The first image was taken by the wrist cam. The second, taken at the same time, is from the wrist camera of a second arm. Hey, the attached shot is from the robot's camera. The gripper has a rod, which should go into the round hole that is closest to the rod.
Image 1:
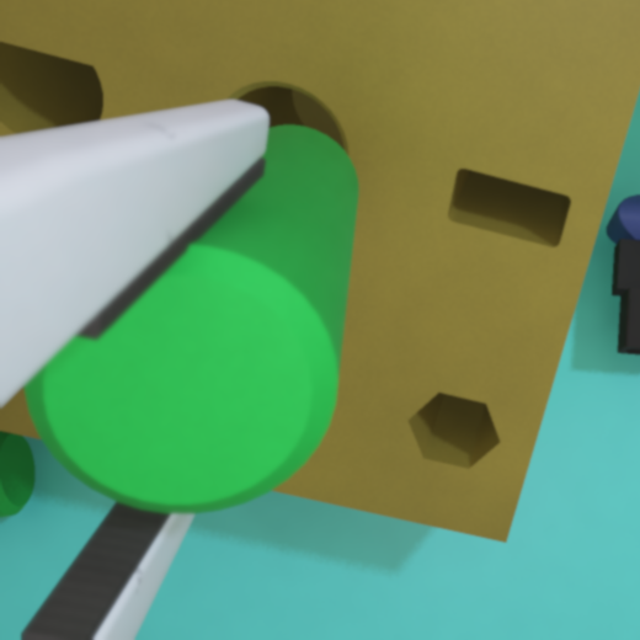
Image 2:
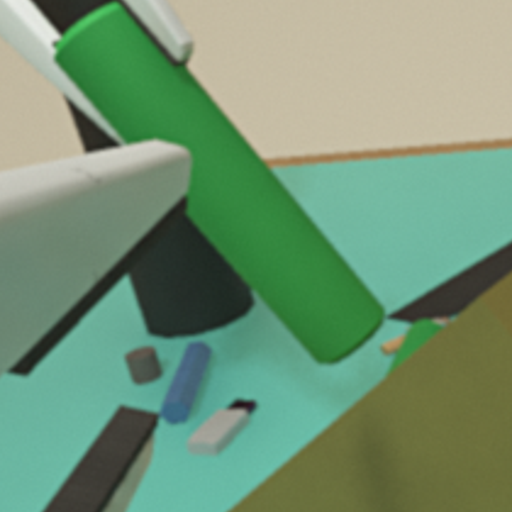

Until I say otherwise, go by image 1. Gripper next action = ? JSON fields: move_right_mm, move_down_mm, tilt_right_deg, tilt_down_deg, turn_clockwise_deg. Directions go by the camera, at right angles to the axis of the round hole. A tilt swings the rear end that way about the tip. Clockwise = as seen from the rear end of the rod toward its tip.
{"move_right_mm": -7.4, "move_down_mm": -3.0, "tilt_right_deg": -15, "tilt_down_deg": 9, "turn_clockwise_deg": 0}
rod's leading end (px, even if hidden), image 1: x=294, y=186
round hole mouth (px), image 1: x=280, y=149
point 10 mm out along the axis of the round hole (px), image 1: x=262, y=163
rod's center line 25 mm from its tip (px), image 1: x=281, y=211
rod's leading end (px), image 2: x=355, y=340
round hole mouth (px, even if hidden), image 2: x=408, y=367
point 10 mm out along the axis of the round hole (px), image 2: x=385, y=340
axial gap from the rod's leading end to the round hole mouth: 14.8 mm
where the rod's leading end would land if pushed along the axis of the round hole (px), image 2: x=389, y=382
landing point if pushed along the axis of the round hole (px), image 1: x=318, y=163
